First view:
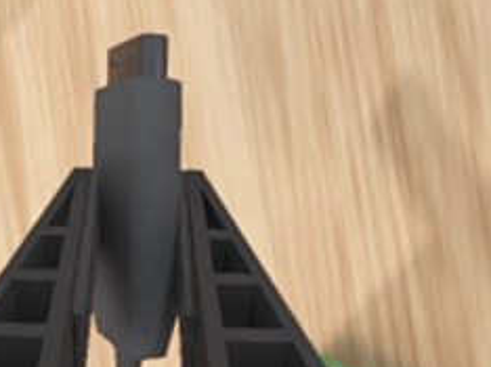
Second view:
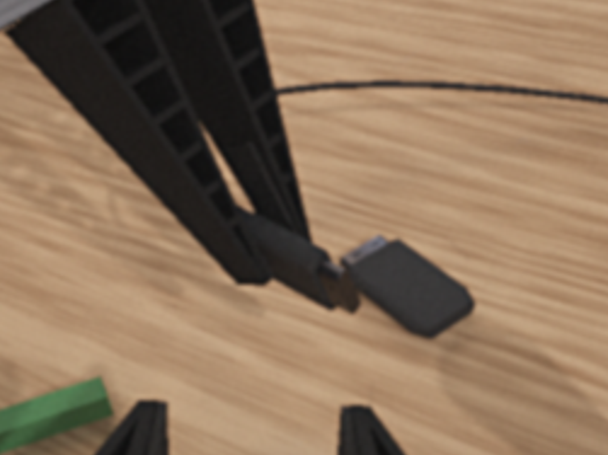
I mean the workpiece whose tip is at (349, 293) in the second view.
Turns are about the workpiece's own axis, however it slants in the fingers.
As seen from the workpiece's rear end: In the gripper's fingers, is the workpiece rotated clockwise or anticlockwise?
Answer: clockwise
